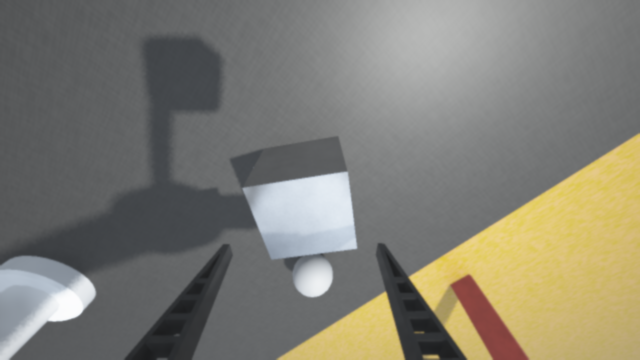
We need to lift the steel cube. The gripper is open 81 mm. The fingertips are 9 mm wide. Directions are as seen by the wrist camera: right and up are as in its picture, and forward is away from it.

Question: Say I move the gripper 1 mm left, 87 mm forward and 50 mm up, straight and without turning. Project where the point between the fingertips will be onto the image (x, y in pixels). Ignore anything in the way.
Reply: (309, 168)

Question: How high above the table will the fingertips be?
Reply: -21 mm

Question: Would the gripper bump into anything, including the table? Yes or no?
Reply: Yes

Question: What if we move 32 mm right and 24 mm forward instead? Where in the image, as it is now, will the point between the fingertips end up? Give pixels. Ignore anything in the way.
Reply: (355, 238)

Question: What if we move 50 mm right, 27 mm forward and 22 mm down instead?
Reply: (380, 268)
